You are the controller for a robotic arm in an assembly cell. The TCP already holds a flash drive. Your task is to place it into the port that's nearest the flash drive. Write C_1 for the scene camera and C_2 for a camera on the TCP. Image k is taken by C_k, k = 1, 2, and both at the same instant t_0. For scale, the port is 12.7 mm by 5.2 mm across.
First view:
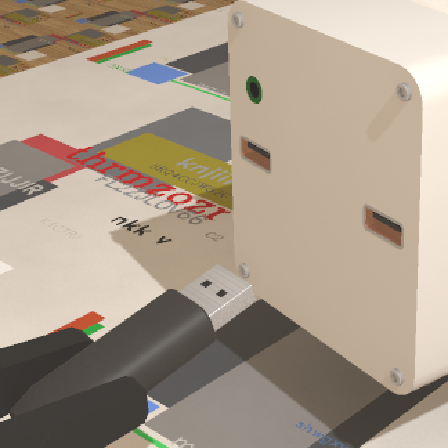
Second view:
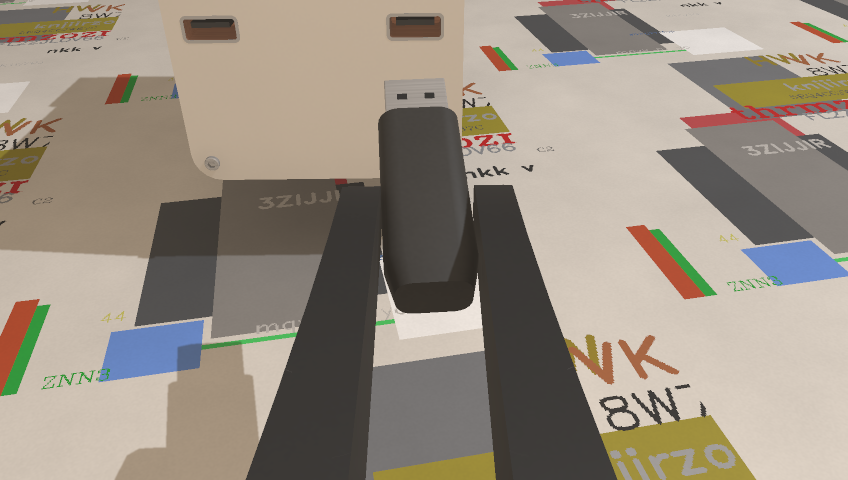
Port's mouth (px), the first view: (383, 226)
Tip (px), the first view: (237, 281)
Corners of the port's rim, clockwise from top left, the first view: (365, 206), (401, 226), (401, 247), (365, 226)
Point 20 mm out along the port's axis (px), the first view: (314, 252)
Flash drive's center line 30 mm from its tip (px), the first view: (122, 365)
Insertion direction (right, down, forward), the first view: [0.79, -0.22, 0.57]
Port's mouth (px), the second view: (415, 26)
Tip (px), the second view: (414, 87)
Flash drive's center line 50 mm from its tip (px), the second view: (433, 284)
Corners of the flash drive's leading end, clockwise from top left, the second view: (383, 79), (444, 77), (443, 95), (384, 98)
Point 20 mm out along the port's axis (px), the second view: (414, 53)
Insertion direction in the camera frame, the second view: [0.00, -0.55, 0.83]
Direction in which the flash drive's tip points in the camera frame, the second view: [-0.07, -0.75, 0.66]
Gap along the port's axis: 40.5 mm
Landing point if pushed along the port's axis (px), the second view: (415, 26)
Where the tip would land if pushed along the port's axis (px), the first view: (383, 226)
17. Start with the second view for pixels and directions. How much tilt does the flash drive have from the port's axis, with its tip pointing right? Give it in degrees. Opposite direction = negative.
-4
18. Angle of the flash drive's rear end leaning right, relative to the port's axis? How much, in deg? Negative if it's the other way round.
+4
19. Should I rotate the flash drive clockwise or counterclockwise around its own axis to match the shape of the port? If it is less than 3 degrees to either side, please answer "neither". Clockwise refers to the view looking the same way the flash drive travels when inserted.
neither
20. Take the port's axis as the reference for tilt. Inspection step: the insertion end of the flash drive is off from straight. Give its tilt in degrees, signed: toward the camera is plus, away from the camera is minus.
15°
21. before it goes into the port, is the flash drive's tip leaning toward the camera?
yes
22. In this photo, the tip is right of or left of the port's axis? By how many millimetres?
Right, 0.2 mm
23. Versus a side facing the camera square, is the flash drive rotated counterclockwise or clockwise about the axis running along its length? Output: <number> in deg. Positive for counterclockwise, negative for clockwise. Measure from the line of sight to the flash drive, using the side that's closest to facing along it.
-4
